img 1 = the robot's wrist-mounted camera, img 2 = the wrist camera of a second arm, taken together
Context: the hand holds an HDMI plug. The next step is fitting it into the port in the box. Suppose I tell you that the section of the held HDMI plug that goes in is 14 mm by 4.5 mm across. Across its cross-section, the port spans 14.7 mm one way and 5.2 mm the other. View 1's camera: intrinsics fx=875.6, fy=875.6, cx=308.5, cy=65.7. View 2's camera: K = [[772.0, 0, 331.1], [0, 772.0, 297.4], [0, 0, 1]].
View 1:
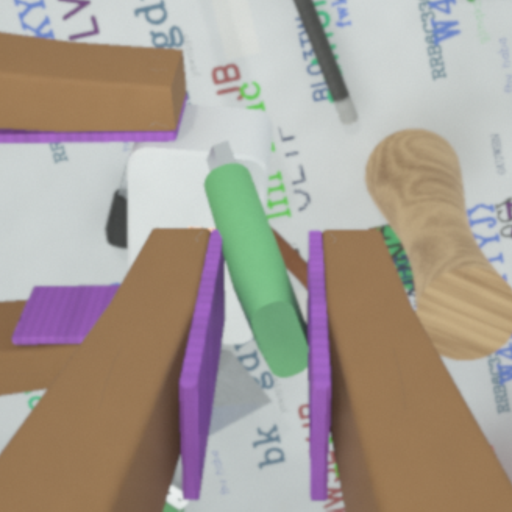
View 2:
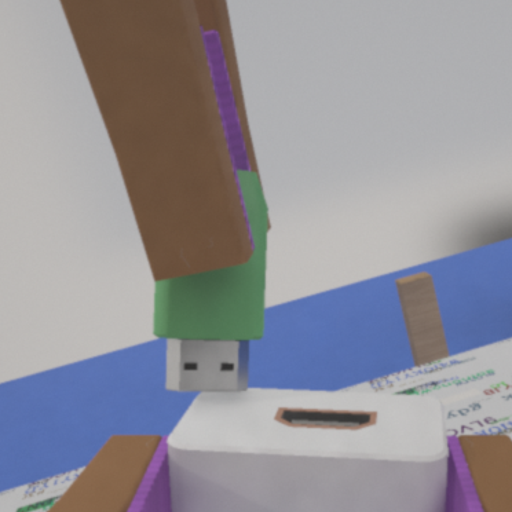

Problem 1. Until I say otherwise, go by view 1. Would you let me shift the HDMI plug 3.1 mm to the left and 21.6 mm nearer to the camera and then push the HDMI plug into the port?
Not yet. That move goes the wrong way. Swing the HDMI plug's tail end 16 degrees to the left, pivoting on its tip. Twist it 19 degrees clockwise, as seen from its tail end. Move the HDMI plug 3.1 mm to the left and 21.6 mm further from the camera. Then guide it straight in.
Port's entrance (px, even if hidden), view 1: (193, 263)
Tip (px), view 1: (227, 175)
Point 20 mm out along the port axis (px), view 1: (178, 345)
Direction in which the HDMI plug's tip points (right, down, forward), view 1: [-0.27, -0.47, 0.84]
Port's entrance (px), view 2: (325, 418)
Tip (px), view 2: (207, 390)
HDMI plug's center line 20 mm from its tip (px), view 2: (211, 274)
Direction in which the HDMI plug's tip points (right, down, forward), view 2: [-0.03, 1.00, 0.00]
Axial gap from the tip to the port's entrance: 2.0 mm
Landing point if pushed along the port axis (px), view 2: (207, 400)
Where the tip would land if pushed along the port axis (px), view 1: (228, 169)
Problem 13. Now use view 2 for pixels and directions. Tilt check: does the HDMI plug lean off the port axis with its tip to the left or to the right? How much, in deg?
Left, 3 degrees
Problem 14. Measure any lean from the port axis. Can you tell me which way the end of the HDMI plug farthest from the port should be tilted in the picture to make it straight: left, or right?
Left
